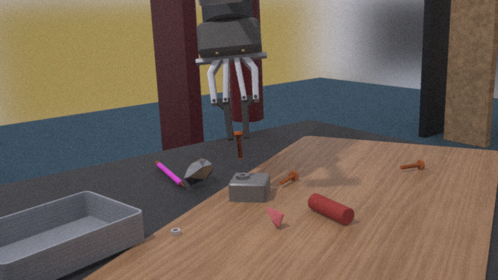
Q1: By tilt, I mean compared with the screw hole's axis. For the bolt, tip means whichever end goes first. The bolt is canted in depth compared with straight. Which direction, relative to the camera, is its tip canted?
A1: Toward the camera
